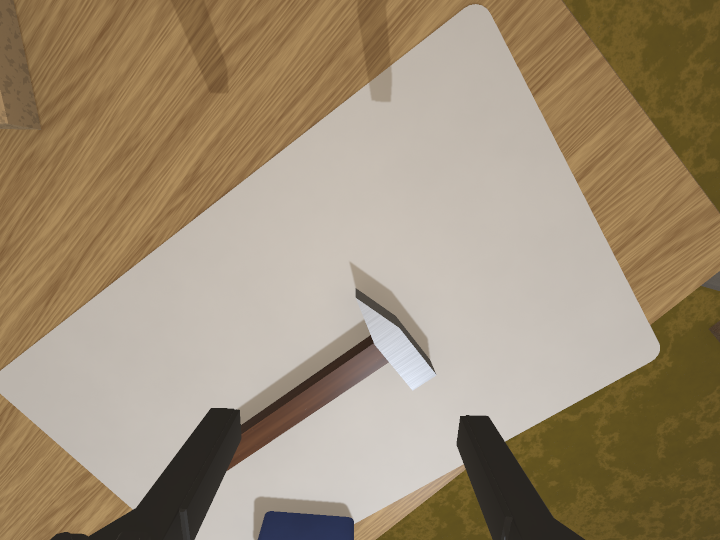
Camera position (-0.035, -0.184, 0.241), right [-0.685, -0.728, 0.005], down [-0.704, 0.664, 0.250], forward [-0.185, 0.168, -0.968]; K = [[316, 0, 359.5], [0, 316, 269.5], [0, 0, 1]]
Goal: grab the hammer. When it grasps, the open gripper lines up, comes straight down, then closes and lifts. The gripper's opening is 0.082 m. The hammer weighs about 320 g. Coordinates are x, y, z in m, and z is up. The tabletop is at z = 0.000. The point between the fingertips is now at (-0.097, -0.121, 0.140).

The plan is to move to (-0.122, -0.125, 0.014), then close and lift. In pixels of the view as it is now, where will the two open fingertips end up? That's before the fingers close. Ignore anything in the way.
(326, 323) and (432, 327)

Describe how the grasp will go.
It's held firmly, and lifts cleanly.

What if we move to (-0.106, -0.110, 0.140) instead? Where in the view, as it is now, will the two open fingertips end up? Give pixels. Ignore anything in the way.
(241, 455) and (451, 460)

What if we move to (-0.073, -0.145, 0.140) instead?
(236, 341) and (468, 349)

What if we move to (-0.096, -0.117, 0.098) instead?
(263, 368) and (424, 373)

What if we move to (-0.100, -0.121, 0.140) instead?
(248, 429) and (463, 435)

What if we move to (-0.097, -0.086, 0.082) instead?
(236, 386) and (379, 390)

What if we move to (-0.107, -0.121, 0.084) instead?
(291, 362) and (439, 367)

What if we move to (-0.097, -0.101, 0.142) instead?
(202, 459) and (417, 465)

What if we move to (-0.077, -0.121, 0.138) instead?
(204, 386) and (423, 393)
